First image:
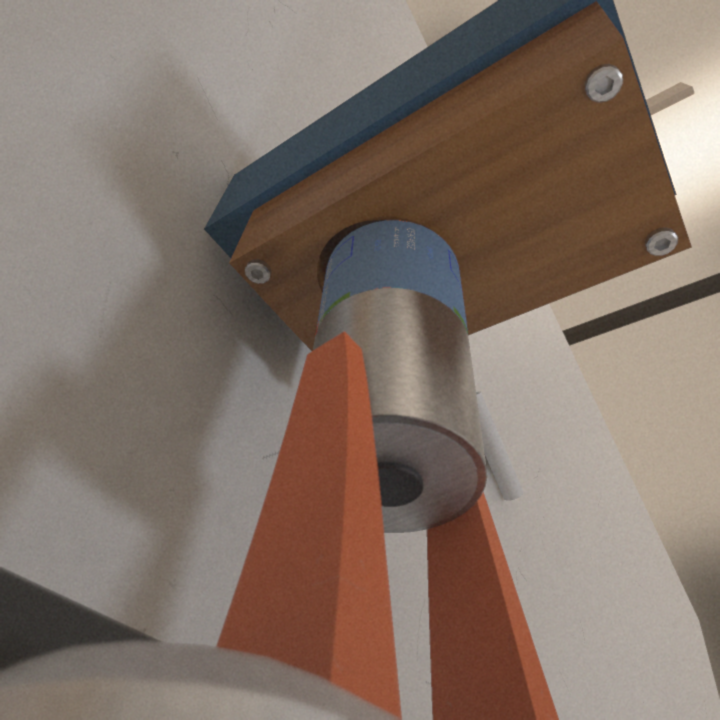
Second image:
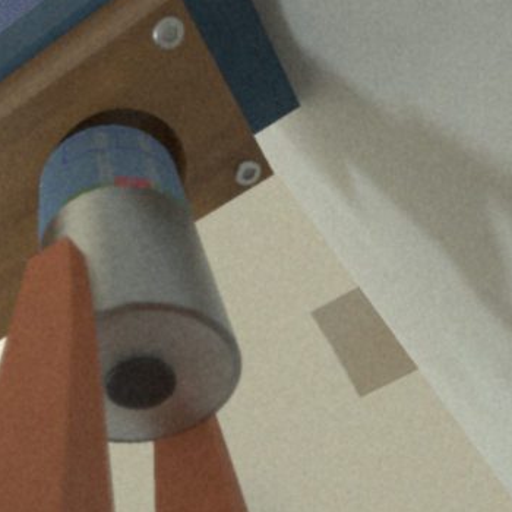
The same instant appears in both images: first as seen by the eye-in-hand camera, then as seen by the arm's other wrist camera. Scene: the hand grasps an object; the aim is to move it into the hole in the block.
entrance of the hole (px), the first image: [382, 278]
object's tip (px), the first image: [392, 279]
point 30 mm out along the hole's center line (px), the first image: [371, 360]
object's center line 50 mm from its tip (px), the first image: [390, 433]
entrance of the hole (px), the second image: [118, 175]
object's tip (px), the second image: [108, 189]
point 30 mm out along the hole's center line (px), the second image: [141, 241]
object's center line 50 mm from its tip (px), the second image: [132, 333]
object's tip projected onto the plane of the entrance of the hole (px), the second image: [107, 183]
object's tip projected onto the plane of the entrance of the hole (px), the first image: [393, 272]

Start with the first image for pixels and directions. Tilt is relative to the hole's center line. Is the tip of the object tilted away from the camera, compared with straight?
Yes

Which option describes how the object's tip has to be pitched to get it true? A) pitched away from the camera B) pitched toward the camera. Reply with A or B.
B

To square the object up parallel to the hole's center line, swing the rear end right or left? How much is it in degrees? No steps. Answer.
left, 3 degrees

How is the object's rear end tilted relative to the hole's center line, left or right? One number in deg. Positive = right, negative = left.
+3

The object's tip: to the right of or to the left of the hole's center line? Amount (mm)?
right, 3 mm

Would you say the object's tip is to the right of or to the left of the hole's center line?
right

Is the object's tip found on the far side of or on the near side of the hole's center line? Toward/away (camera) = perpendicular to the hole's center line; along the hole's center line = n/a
near side

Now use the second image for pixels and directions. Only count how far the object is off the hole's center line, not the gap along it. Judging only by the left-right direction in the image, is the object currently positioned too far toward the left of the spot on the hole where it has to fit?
Yes

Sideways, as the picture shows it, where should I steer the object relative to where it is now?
Further right
